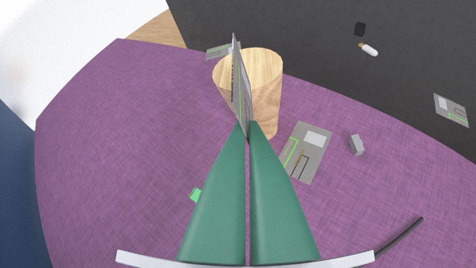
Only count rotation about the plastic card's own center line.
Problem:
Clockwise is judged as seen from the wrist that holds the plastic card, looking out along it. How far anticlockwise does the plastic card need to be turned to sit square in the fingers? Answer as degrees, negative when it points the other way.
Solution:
-16.4

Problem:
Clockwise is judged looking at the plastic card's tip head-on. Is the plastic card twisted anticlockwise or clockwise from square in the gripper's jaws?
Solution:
clockwise

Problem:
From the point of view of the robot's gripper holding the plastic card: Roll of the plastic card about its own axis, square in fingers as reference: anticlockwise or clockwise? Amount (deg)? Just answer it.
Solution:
16.4° anticlockwise
